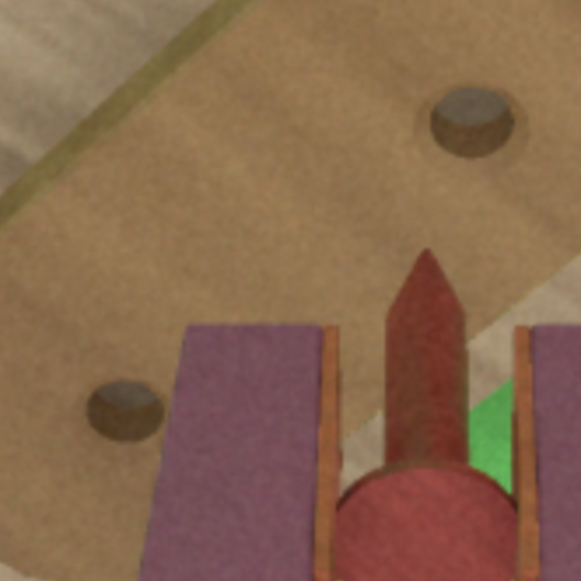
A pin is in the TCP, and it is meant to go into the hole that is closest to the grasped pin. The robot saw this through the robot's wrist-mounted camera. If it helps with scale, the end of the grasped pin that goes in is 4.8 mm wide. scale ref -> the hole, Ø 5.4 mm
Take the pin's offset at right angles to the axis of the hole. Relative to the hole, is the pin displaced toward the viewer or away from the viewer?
Away from the viewer
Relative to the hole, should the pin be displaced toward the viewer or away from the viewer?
Toward the viewer
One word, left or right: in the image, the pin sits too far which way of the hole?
left
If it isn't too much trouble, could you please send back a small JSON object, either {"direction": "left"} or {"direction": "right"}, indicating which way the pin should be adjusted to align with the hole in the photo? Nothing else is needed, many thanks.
{"direction": "right"}
